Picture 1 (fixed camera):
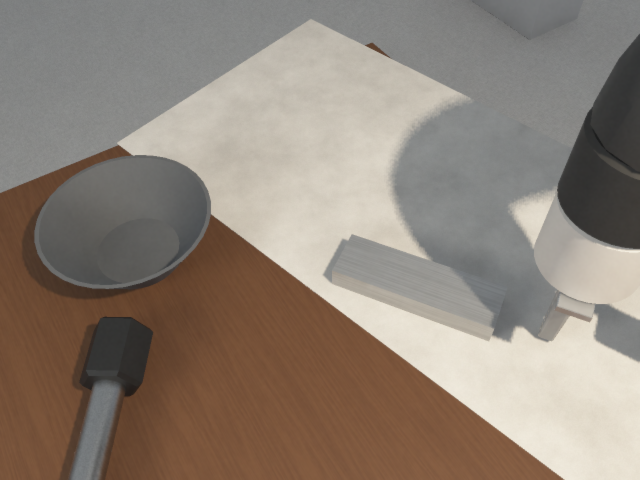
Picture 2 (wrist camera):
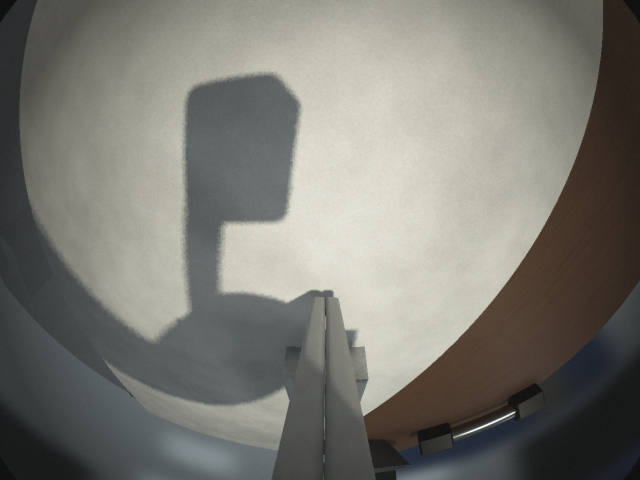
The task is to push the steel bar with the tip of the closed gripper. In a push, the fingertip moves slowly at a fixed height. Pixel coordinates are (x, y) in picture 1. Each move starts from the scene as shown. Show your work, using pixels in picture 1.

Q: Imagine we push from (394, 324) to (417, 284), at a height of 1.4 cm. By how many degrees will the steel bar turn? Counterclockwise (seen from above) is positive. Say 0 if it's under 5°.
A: Center of mass: (417, 285)
The line of the push goes through the center of mass.
That leaves almost no lever to turn it.
Answer: 0

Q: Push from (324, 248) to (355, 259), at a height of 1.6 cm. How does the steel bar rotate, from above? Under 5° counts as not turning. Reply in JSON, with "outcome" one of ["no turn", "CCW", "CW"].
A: Center of mass: (417, 285)
The line of the push goes through the center of mass.
That leaves almost no lever to turn it.
Answer: {"outcome": "no turn"}

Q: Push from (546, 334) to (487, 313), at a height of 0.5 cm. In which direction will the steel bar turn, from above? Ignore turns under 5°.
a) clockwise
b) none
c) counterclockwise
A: Center of mass: (417, 285)
The line of the push goes through the center of mass.
That leaves almost no lever to turn it.
Answer: b
